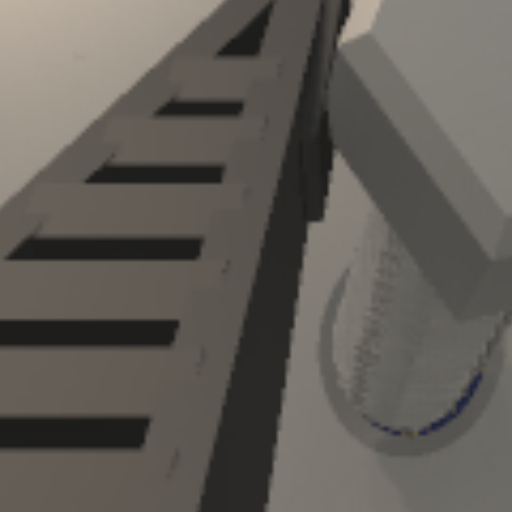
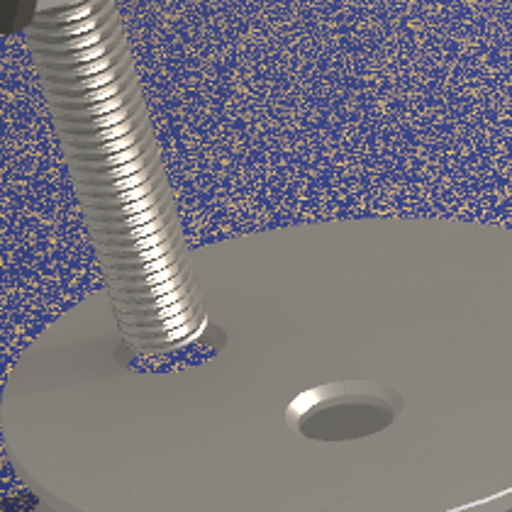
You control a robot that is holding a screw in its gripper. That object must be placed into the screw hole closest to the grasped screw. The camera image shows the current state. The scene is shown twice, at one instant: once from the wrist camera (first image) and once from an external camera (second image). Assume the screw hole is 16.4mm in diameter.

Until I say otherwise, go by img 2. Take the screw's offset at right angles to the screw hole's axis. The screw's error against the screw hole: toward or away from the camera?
Away
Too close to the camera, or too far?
Too far.
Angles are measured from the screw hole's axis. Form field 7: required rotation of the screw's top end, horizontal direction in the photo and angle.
Right, 7°
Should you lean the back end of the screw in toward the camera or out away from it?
away
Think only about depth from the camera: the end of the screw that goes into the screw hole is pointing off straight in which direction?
Away from the camera
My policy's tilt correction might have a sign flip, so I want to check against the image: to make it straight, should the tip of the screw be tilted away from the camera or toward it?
The tip should be tilted toward the camera.
